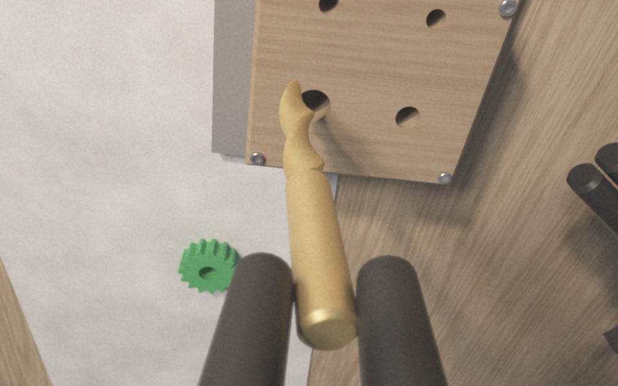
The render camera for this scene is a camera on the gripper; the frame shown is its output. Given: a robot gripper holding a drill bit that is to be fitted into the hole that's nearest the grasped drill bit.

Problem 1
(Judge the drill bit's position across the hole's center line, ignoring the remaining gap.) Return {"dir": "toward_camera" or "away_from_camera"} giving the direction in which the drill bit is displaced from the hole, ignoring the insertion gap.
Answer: {"dir": "toward_camera"}

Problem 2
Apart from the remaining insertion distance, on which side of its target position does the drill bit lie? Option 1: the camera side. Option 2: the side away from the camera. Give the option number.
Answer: 1

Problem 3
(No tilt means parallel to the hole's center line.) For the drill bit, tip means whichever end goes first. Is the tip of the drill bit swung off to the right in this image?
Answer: No.

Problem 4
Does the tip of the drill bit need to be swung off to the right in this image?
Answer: Yes.

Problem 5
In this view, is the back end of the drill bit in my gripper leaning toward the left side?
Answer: No

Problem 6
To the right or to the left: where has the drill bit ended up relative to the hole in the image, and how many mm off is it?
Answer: To the left, 7 mm

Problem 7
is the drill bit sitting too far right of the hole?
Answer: no
